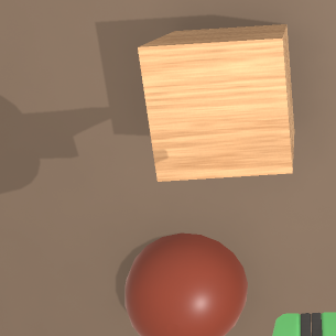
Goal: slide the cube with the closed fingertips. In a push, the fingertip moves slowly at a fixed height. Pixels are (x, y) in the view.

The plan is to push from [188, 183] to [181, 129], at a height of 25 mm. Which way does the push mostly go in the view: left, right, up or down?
up

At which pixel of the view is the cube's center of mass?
[228, 95]

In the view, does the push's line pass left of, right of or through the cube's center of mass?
Left of it

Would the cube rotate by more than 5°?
Yes
